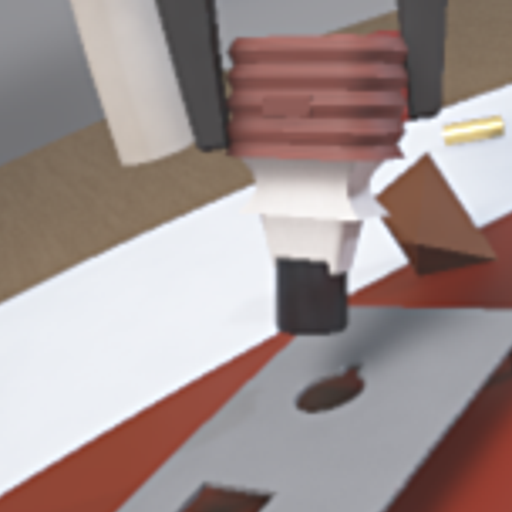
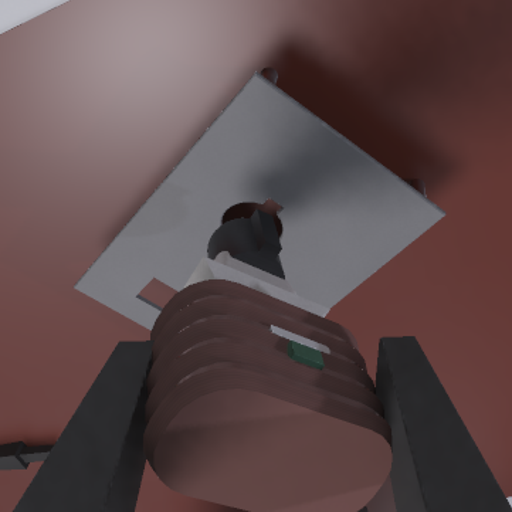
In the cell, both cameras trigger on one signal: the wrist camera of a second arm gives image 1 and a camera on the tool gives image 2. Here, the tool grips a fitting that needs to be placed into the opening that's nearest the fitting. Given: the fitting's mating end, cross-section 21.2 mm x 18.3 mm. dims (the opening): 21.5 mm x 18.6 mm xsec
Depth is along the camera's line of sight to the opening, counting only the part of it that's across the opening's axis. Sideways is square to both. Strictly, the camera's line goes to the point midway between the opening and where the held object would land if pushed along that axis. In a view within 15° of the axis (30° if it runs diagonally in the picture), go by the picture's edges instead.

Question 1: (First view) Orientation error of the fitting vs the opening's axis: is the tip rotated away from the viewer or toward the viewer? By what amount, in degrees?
10.0° toward
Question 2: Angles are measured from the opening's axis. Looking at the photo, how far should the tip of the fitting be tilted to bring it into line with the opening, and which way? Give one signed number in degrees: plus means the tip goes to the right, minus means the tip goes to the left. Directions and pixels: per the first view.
18.0°
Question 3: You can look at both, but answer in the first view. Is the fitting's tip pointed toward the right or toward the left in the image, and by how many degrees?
Toward the left, 18.0°
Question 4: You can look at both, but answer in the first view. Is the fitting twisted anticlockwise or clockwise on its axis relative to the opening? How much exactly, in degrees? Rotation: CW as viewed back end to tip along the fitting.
5.0° anticlockwise
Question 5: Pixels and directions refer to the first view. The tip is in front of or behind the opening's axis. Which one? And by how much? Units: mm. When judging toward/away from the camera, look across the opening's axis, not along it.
6.0 mm behind
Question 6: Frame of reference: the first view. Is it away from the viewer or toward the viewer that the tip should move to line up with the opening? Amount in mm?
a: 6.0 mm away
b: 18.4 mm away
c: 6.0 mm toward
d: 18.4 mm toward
c
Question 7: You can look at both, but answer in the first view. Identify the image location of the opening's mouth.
[329, 391]
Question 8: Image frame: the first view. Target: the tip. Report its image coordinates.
[311, 328]
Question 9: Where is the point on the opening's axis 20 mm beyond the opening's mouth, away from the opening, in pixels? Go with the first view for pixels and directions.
[305, 320]
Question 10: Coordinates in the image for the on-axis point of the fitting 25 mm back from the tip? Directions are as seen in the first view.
[312, 226]
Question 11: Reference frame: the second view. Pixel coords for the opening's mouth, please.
[251, 227]
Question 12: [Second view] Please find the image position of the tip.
[241, 246]
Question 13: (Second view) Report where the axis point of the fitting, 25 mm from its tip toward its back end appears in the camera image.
[251, 300]
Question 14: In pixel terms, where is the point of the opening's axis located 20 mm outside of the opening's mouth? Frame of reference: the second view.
[238, 275]
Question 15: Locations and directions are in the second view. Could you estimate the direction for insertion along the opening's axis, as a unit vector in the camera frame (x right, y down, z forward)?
[0.06, -0.51, 0.86]
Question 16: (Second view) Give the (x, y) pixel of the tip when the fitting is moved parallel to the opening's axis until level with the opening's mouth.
[251, 211]
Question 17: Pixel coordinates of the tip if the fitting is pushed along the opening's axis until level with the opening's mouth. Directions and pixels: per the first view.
[329, 379]
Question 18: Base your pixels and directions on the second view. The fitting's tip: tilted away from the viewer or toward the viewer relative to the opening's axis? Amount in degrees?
15.5° away
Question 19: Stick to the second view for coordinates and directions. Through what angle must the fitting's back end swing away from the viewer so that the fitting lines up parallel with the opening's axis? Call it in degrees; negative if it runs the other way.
15.5
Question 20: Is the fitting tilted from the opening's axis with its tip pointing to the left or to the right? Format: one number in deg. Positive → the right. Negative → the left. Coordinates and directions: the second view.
-13.6
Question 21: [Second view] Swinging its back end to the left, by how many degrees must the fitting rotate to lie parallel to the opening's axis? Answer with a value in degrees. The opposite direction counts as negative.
13.6
